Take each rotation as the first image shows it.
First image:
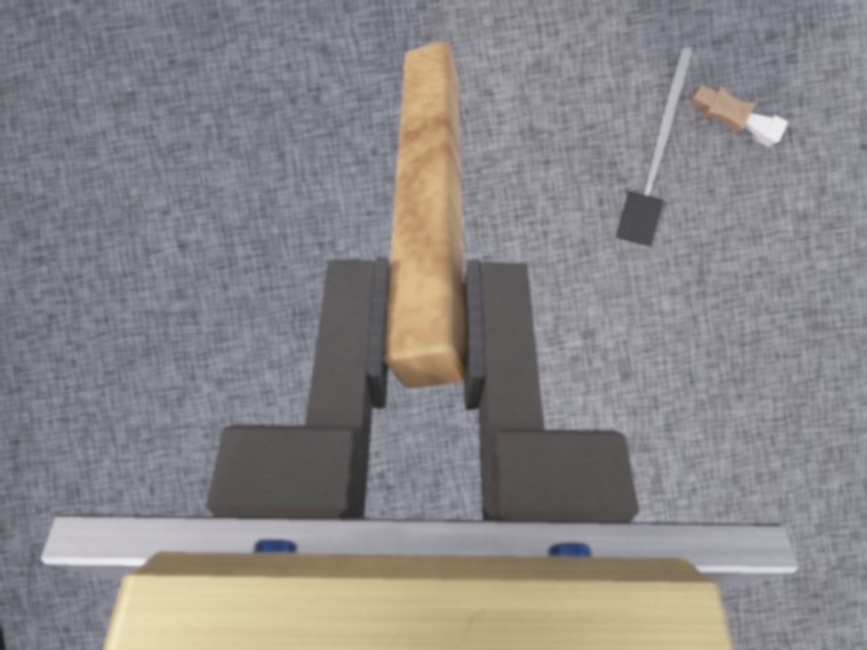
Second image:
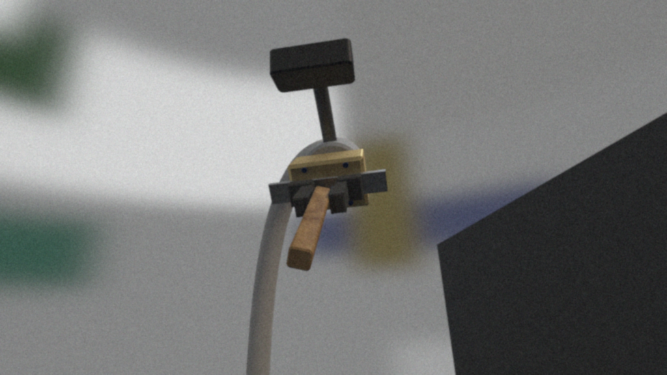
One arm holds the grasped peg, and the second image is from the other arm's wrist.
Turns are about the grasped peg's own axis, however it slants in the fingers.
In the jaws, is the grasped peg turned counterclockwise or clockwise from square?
counterclockwise
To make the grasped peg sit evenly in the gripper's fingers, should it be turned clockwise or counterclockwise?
clockwise
